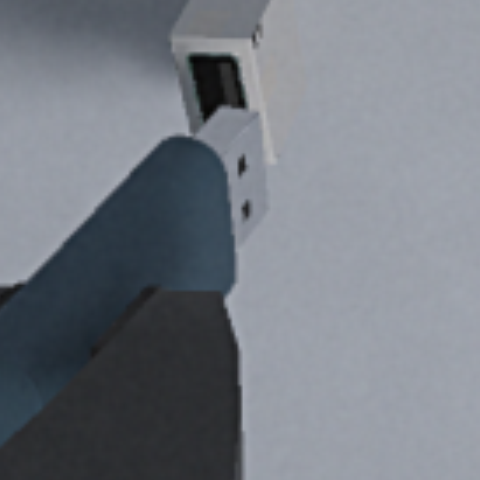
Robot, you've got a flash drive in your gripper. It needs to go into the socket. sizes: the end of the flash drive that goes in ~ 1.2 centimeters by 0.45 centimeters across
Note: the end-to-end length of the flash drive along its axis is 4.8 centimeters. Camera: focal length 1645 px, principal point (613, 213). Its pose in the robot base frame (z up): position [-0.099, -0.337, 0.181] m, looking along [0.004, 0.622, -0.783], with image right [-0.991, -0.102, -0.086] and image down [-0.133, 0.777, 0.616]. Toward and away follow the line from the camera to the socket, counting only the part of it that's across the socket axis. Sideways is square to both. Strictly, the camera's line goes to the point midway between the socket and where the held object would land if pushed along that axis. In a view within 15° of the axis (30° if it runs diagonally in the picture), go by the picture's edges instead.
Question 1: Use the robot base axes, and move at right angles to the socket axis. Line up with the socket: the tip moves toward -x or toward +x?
+x

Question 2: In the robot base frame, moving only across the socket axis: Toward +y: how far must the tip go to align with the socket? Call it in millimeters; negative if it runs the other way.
0.5

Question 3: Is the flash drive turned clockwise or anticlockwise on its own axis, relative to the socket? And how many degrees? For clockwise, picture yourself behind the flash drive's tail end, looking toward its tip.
Clockwise, 2.3°

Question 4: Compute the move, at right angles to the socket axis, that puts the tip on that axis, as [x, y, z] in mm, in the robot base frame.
[5.1, 0.5, 0.0]

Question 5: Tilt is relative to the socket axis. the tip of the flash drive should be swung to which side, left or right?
left

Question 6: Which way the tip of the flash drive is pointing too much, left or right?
It points too much to the right.

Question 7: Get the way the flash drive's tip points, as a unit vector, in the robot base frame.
[-0.13, 0.12, -0.98]

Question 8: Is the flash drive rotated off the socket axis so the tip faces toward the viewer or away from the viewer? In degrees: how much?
Away, 3.4°
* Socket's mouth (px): (222, 104)
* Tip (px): (245, 158)
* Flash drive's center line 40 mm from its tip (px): (58, 382)
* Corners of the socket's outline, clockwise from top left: (188, 54), (236, 55), (255, 152), (209, 150)
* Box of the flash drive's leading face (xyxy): [220, 105, 270, 210]
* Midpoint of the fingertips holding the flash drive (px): (92, 308)
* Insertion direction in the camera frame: [0.09, -0.62, 0.78]
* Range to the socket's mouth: 18.5 cm
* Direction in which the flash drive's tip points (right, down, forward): [0.21, -0.50, 0.84]
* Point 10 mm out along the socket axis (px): (196, 158)
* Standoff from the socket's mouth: 9.6 mm
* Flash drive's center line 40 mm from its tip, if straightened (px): (123, 434)
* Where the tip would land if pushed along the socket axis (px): (268, 106)
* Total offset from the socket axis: 5.1 mm
